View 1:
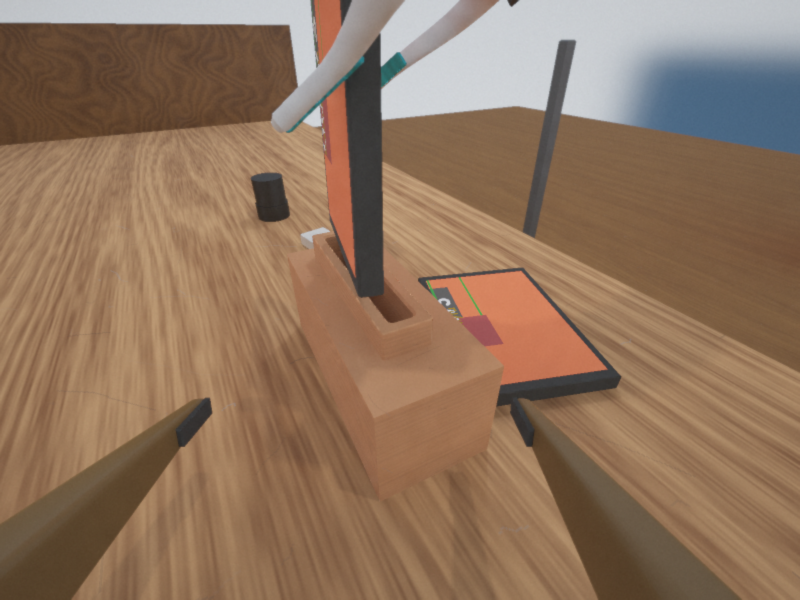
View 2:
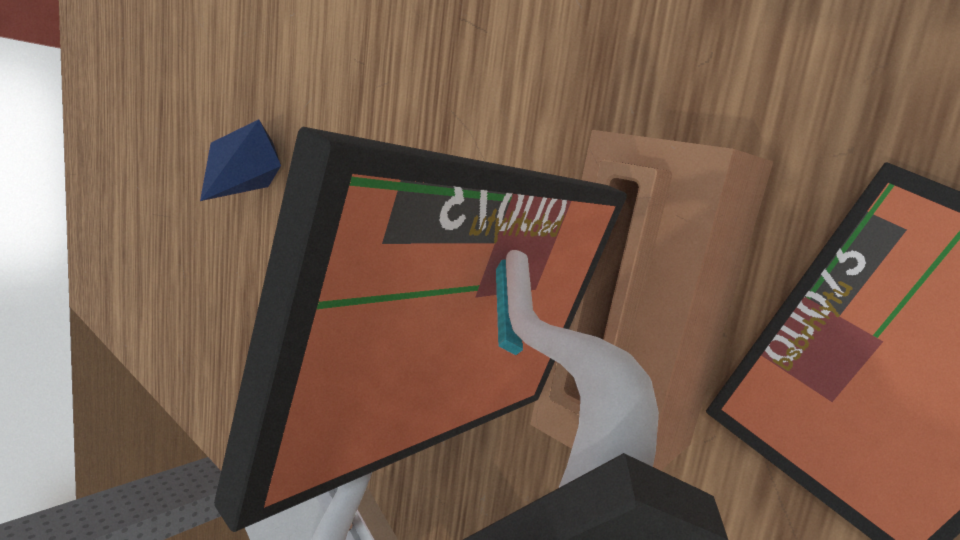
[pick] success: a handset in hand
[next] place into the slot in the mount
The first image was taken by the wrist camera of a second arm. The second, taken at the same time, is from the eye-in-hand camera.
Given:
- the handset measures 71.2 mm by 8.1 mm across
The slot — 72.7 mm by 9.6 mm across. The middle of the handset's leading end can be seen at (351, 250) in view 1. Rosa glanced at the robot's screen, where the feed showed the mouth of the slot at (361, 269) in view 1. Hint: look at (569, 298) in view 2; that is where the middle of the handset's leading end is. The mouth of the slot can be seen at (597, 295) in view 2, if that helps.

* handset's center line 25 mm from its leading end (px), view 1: (347, 183)
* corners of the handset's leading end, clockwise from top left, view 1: (330, 221), (346, 219), (383, 294), (359, 298)
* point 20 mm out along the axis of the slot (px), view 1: (358, 222)
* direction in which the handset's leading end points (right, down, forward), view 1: [-0.01, 0.86, 0.52]
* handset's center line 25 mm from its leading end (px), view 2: (523, 306)
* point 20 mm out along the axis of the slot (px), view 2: (562, 302)
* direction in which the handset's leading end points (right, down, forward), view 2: [0.62, -0.04, 0.78]
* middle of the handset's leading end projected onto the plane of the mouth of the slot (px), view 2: (585, 295)
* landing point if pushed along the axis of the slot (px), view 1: (353, 273)

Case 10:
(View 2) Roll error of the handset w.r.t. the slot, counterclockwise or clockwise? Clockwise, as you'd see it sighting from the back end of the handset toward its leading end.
clockwise

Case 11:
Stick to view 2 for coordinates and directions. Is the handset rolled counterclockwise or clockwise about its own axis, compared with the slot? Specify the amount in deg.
10° clockwise

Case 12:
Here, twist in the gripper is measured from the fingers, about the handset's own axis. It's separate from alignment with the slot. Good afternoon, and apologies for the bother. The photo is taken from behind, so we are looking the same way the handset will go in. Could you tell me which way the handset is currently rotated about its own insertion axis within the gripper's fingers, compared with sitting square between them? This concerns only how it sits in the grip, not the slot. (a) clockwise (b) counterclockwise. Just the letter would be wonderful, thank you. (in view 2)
b

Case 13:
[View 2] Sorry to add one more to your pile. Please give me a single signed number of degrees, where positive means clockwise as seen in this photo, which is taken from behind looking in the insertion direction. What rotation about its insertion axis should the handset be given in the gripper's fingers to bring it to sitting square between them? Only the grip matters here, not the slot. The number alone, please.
28

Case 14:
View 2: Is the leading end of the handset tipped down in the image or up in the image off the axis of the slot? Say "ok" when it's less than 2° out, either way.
ok

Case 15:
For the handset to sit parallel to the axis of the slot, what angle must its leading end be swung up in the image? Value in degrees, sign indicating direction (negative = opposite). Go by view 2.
1

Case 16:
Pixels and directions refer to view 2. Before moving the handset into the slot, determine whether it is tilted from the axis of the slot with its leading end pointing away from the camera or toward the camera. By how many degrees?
3° away

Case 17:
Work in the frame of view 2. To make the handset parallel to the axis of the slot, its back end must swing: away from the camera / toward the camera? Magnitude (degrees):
3° away

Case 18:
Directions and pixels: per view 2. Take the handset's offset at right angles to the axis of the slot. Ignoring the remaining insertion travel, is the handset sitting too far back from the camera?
Yes.

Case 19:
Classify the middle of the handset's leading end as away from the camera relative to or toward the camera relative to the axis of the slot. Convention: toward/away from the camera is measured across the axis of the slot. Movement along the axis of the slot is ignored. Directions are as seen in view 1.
toward

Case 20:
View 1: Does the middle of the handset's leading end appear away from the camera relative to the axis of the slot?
no
